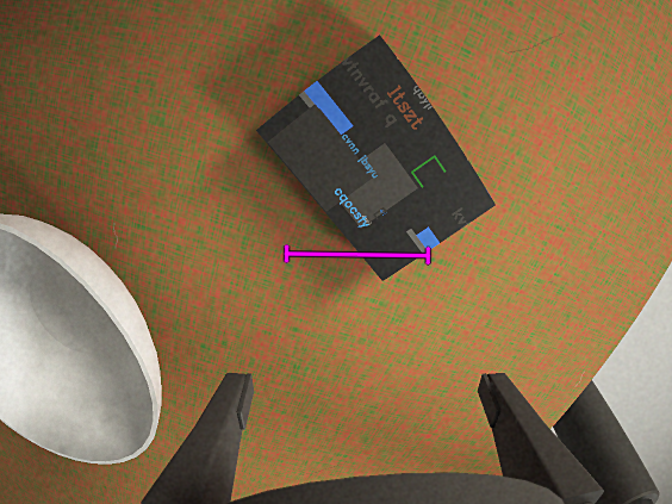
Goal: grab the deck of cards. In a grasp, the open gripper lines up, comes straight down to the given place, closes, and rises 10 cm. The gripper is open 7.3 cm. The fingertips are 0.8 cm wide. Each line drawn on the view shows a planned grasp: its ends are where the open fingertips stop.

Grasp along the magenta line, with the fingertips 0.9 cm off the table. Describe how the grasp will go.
It slips out as the fingers close.
